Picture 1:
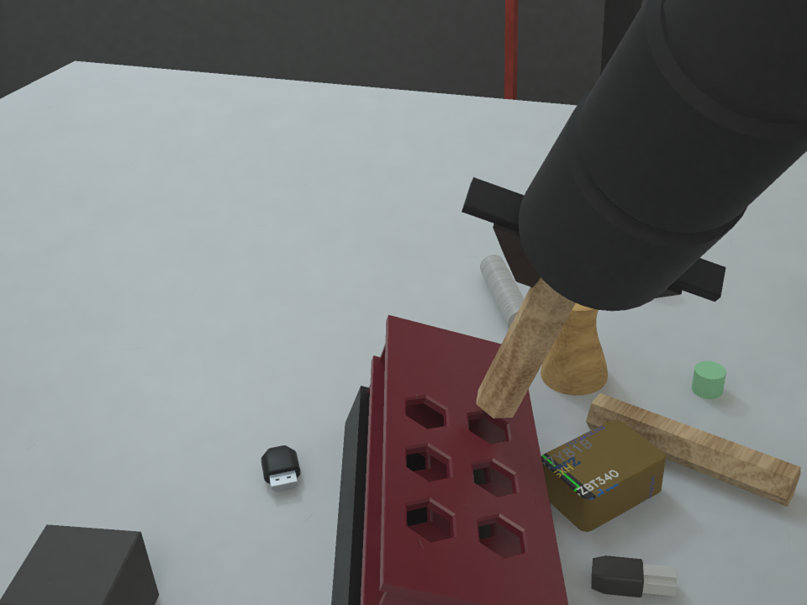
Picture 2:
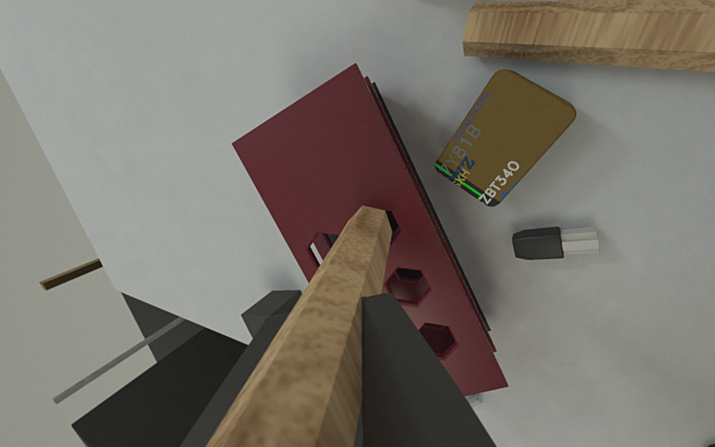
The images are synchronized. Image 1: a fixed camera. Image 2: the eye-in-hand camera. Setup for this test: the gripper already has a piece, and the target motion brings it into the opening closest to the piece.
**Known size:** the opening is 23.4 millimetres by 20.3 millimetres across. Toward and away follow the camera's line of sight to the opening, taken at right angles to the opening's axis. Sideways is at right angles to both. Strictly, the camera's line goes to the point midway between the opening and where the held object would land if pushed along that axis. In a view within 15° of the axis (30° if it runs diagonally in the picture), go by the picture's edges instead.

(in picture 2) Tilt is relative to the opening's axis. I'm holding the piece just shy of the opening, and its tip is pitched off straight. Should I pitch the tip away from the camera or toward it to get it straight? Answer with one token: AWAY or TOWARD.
AWAY
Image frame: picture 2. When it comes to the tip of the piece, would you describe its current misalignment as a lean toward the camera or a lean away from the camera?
Toward
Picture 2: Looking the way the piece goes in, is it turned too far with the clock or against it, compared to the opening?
With it
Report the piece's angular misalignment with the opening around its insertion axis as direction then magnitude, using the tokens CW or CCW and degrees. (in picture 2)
CW 9
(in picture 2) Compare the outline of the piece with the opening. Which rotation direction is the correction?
Counterclockwise
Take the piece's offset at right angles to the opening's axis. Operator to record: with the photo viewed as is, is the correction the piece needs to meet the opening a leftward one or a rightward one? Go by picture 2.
Rightward
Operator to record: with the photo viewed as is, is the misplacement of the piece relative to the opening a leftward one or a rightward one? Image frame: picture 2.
Leftward
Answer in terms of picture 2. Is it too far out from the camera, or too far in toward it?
Too far in toward the camera, 2.7 mm.
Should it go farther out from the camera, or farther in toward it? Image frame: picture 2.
Farther out from the camera, 2.7 mm.
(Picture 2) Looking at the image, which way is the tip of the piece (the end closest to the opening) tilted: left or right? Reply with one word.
left
